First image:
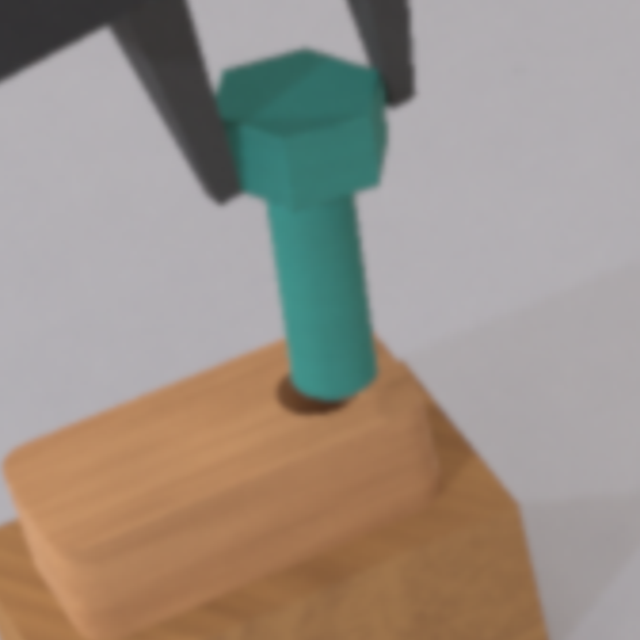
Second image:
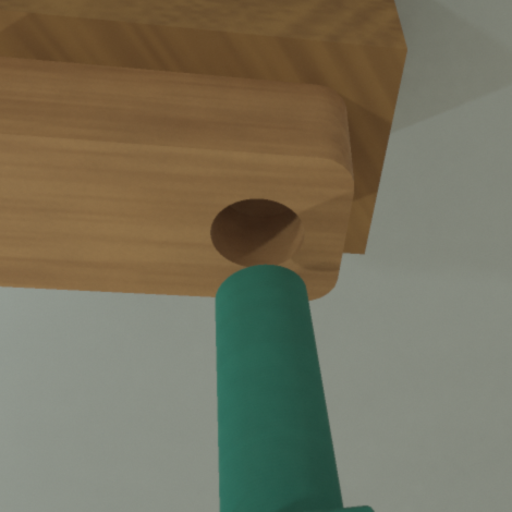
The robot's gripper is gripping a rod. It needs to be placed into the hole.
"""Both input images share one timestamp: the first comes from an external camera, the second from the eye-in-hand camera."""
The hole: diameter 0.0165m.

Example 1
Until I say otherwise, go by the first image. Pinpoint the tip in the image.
(335, 377)
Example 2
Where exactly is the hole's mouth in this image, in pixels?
(319, 387)
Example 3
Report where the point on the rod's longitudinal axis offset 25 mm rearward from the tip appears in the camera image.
(319, 262)
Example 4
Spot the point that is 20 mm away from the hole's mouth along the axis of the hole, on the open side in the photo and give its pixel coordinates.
(297, 303)
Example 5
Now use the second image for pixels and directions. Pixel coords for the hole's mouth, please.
(257, 234)
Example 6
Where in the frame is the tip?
(261, 294)
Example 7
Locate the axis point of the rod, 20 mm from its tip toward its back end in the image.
(270, 392)
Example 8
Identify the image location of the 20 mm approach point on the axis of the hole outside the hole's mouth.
(251, 325)
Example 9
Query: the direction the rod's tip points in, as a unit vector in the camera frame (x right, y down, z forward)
[-0.17, -0.54, 0.83]
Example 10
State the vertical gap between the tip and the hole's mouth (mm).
7
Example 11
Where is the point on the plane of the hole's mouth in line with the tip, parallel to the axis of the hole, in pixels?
(262, 265)
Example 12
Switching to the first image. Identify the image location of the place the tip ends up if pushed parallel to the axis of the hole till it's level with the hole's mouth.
(343, 406)
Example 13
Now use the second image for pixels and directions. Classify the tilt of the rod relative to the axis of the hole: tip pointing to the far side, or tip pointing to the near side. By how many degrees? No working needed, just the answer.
2° to the far side
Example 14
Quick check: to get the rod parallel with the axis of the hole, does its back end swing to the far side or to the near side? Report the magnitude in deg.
2° to the far side
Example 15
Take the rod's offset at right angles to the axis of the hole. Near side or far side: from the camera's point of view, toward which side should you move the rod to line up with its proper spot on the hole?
Near side
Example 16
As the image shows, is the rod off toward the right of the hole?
Yes
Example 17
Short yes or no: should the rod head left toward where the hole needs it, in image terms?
Yes
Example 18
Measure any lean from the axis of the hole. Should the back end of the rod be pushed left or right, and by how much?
Left, 6°
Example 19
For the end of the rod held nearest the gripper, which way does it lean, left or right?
right
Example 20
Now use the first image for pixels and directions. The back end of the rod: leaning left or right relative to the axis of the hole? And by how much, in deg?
6° right
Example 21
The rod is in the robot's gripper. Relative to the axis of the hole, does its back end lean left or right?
right
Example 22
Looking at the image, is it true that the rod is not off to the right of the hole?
No
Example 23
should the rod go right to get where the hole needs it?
no
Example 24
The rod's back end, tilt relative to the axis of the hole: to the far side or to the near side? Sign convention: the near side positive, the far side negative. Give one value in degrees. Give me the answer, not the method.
-4
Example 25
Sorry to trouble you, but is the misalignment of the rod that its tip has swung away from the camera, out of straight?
No
